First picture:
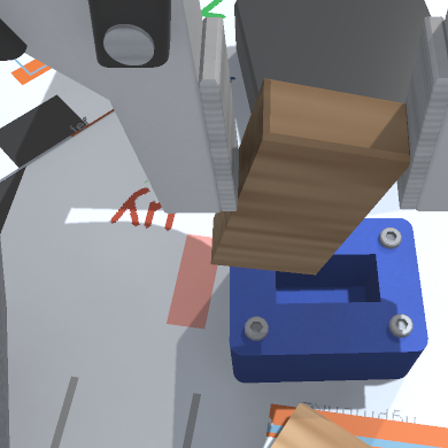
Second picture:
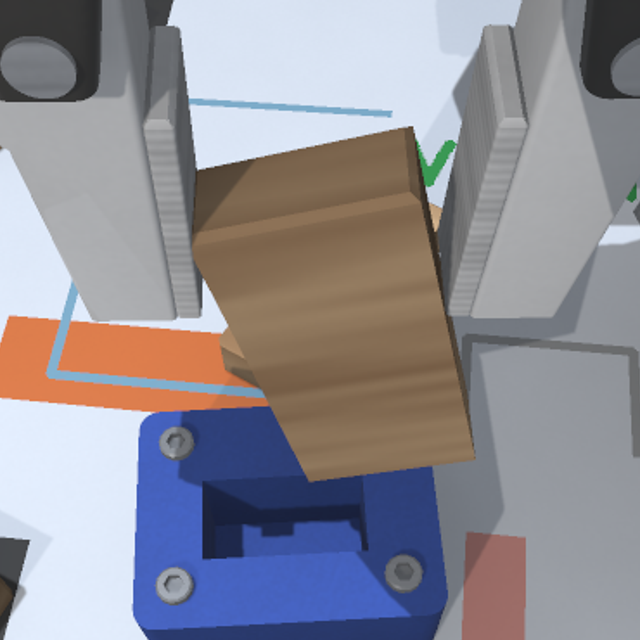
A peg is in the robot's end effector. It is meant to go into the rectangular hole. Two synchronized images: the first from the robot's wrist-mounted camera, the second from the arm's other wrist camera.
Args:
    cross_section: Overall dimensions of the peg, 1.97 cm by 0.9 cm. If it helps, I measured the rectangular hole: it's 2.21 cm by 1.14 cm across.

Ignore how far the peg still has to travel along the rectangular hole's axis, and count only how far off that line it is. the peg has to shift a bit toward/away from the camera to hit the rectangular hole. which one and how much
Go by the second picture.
toward, 3 mm
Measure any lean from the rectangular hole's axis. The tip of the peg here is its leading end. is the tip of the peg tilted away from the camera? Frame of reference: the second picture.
no
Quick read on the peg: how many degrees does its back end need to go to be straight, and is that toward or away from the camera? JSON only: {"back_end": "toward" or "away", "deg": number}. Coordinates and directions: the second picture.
{"back_end": "toward", "deg": 4.8}
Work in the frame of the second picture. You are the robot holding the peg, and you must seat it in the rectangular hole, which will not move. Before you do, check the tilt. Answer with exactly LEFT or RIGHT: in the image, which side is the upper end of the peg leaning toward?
LEFT
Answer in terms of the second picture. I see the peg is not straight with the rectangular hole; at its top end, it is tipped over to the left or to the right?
It is tipped to the left.
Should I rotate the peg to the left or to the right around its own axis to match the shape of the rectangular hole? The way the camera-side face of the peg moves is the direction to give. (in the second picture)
Right
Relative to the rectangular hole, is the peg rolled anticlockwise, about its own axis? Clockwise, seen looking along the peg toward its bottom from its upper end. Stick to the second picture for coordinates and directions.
No
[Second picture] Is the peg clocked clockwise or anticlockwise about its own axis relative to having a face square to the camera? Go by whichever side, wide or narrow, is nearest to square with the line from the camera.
Clockwise
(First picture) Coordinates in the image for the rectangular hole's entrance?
(327, 278)
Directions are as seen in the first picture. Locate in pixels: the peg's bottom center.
(263, 248)
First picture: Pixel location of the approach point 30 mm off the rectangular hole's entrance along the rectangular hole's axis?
(343, 202)
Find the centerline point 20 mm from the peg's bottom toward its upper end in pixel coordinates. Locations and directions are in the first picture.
(292, 200)
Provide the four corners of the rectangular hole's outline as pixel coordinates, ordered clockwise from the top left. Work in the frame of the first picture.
(274, 255), (375, 254), (380, 301), (276, 303)
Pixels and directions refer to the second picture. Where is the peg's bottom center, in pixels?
(389, 441)
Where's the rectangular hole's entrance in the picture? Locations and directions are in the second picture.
(283, 514)
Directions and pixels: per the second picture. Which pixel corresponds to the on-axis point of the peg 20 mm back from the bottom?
(355, 343)
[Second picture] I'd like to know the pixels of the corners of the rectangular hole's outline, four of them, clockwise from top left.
(202, 480), (362, 472), (368, 550), (202, 559)
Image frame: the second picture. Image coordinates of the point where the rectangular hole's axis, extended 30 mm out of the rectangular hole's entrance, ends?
(270, 410)
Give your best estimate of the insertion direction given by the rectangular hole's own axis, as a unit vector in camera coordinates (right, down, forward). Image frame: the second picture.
[0.04, 0.47, 0.88]
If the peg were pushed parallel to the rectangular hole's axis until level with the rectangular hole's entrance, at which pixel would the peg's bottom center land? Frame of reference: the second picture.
(383, 497)
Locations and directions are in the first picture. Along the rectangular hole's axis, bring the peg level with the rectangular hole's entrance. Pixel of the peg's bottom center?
(263, 287)
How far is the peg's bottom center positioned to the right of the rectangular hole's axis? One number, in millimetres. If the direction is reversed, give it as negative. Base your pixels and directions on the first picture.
-13
